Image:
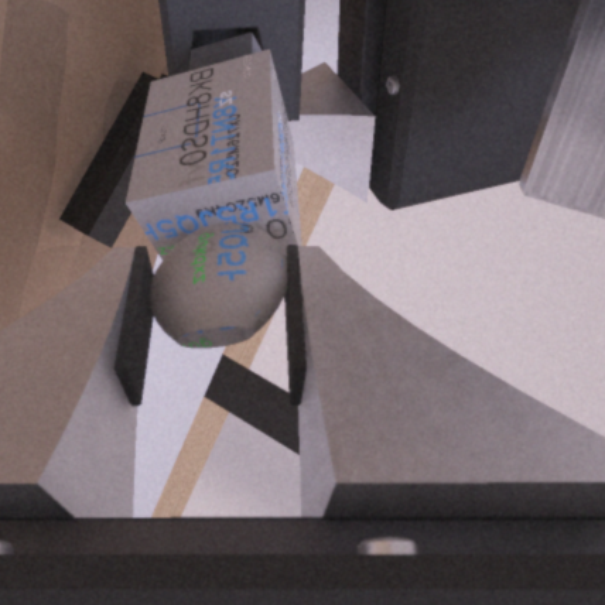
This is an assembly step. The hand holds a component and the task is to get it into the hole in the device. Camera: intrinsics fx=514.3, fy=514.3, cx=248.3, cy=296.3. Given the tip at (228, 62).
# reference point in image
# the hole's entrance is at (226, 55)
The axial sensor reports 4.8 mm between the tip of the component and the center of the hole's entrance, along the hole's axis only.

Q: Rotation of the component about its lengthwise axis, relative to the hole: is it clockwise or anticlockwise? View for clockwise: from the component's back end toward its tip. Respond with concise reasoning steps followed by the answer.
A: Across its tip, its midline runs from (192, 72) to (266, 51)
Matched to the hole, that would run from (189, 62) to (267, 61)
So it's rolled about 15° anticlockwise
So: anticlockwise
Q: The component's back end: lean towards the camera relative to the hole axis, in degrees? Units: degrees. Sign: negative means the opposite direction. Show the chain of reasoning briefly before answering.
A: Tip at (228, 62)
50 mm back along its center line: (221, 203)
If it were straight, that would be at (254, 171)
The difference has a component of 25.5 px further from the camera
At about 4.68 px/mm, that's 25.5 / 4.68 = 5.4 mm
Its back end leans asin(5.4 / 50) = 6° that way, so its tip points nearer to the camera
So: -6
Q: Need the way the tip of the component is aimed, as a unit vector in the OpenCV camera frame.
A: [0.00, -0.80, 0.60]
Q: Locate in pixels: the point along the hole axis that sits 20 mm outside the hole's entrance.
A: (235, 89)
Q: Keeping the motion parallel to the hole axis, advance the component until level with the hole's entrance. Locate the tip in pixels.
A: (226, 54)
